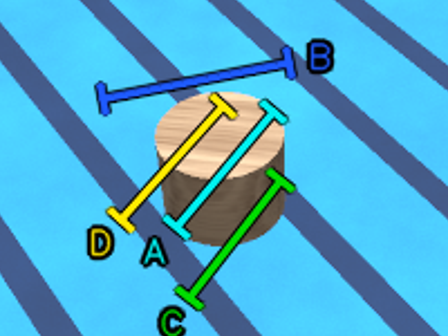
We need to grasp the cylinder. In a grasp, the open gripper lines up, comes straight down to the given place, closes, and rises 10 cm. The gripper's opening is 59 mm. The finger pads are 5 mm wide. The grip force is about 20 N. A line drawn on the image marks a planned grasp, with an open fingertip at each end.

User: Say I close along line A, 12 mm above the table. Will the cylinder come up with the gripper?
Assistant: Yes.
